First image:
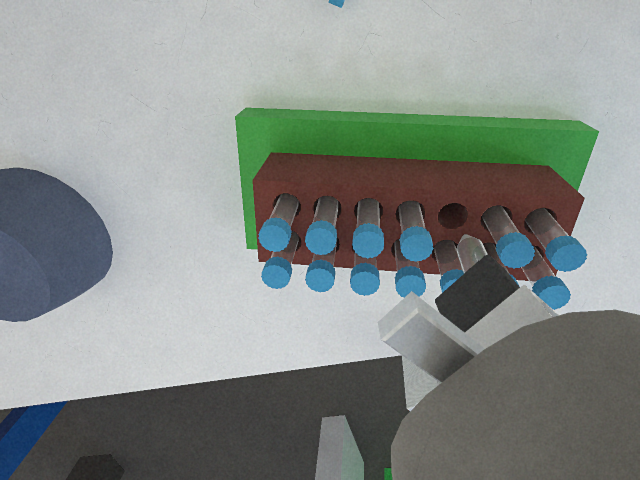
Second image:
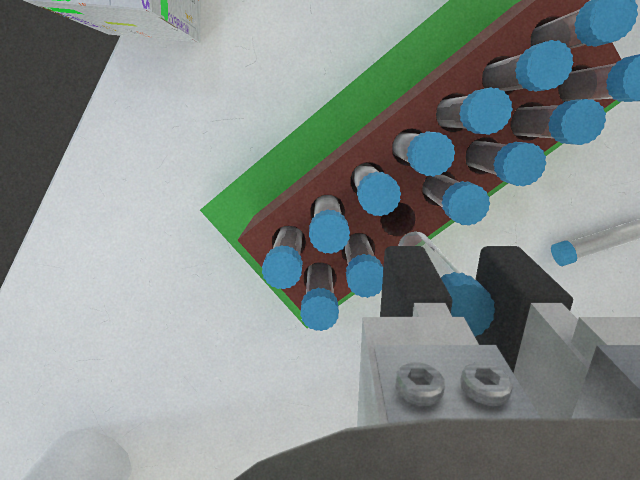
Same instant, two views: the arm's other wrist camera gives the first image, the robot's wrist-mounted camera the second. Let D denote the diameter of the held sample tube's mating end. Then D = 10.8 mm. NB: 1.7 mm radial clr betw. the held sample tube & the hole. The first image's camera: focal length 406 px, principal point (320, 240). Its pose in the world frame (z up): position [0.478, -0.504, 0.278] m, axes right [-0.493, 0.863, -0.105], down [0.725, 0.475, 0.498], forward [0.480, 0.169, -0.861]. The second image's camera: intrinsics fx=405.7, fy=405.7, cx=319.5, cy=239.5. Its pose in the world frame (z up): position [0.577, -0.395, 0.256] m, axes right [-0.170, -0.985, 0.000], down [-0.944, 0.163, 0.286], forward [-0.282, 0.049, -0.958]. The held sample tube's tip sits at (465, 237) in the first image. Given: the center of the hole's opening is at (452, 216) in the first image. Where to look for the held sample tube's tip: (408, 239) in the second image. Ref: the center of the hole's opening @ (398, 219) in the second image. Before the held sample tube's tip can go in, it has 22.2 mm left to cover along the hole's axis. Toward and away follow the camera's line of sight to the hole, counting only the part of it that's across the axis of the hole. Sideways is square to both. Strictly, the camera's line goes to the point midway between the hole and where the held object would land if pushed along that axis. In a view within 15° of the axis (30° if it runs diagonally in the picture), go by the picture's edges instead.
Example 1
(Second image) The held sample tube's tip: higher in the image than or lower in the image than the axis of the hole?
lower
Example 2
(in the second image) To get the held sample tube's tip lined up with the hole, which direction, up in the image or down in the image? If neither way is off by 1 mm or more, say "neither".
up
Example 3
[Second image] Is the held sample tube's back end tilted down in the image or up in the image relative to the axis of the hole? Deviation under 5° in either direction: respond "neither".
neither
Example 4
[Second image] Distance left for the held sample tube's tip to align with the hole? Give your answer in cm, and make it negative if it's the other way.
0.0
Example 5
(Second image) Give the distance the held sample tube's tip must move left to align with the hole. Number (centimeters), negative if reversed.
0.0
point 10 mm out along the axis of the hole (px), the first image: (456, 225)
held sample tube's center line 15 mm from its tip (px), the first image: (472, 255)
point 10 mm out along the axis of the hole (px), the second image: (403, 226)
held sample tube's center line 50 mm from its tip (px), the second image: (451, 296)
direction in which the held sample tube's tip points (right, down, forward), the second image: [0.00, -0.27, 0.96]
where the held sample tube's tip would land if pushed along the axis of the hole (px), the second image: (397, 223)
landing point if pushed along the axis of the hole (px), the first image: (456, 214)
